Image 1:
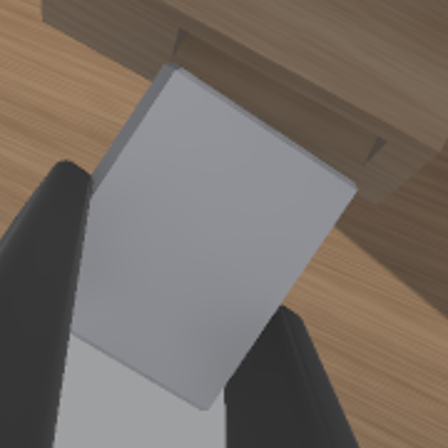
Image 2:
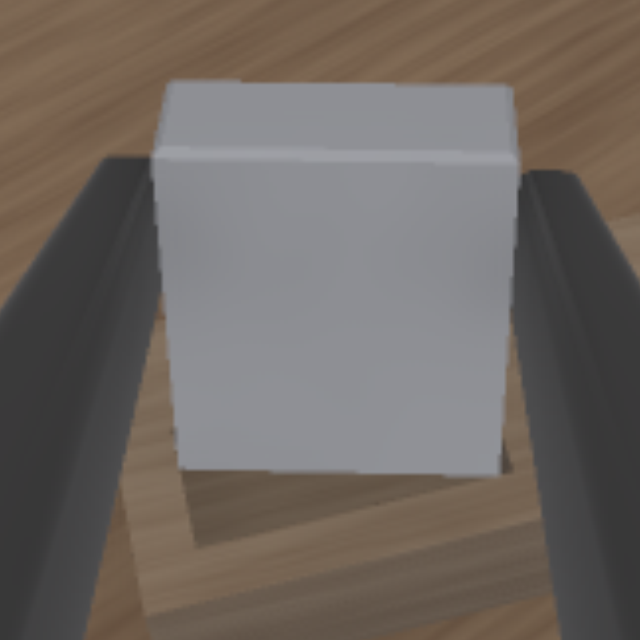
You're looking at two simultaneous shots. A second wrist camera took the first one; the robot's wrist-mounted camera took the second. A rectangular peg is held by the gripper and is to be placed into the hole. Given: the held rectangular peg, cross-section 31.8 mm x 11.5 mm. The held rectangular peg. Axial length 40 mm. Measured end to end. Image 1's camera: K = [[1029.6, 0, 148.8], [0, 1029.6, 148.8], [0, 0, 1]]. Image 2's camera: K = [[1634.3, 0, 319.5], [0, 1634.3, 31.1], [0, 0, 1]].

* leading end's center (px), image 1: [262, 121]
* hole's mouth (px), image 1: [273, 99]
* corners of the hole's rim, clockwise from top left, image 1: [179, 27], [387, 141], [362, 166], [170, 61]
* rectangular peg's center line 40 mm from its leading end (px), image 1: [112, 345]
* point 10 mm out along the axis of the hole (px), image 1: [242, 155]
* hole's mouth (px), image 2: [341, 450]
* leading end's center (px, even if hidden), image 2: [340, 434]
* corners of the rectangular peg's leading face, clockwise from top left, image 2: [197, 395], [486, 401], [490, 475], [187, 468]
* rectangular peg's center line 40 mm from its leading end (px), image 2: [336, 118]
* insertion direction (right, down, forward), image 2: [0.01, 0.59, 0.81]
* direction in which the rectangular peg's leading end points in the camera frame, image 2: [0.01, 0.84, 0.55]
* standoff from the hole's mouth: 3.9 mm
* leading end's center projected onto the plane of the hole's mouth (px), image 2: [339, 449]
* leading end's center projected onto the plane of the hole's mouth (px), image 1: [274, 99]
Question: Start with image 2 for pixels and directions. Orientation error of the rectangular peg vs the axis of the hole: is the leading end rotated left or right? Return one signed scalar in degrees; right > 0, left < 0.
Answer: 1
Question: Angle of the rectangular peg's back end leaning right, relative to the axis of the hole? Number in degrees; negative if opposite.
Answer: -1
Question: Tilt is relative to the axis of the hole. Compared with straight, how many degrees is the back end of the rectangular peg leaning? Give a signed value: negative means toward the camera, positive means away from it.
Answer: +21°
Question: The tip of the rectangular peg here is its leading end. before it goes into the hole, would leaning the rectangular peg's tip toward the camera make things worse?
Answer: yes
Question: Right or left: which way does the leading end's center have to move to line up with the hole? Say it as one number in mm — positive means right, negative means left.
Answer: 0.1
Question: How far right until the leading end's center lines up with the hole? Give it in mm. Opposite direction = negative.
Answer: 0.1
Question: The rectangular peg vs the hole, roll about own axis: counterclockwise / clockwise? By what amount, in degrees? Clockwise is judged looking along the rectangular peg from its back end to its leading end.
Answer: clockwise, 16 degrees
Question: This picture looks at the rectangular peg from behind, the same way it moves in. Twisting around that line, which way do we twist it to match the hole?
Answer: Counterclockwise.
